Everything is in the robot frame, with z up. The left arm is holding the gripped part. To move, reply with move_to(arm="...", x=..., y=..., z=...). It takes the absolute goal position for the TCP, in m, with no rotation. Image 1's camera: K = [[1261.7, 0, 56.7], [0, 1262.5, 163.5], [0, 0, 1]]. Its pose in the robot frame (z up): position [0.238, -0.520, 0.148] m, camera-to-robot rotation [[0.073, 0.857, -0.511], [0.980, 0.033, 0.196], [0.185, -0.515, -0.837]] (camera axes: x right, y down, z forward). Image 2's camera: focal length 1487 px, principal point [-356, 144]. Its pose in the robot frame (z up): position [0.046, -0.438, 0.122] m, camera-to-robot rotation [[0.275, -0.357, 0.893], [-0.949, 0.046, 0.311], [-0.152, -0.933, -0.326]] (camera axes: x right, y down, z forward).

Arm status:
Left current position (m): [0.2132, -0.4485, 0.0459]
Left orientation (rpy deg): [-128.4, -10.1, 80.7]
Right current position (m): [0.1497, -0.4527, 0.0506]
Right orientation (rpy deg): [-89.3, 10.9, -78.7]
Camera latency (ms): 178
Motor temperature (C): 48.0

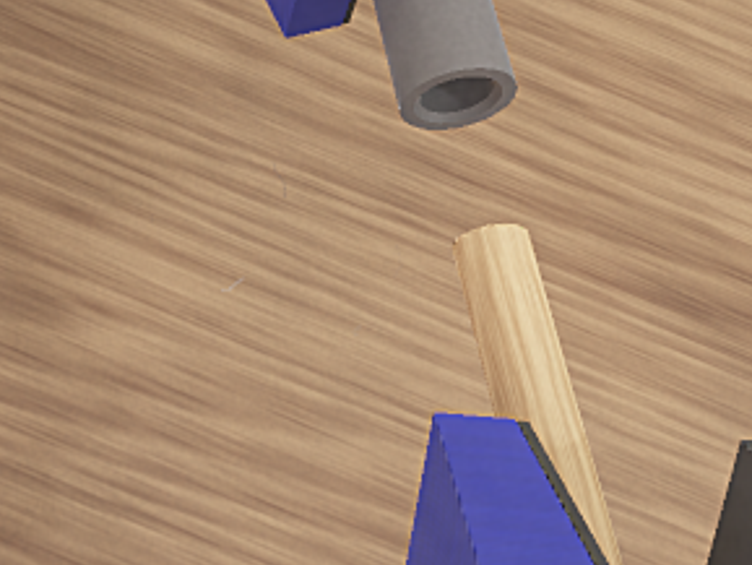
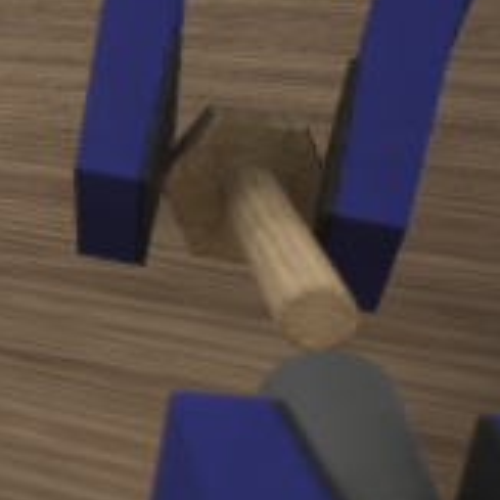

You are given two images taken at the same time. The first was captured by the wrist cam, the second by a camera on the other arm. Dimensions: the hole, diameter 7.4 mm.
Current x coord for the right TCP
0.1497

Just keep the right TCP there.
move_to(arm="right", x=0.1497, y=-0.4527, z=0.0506)
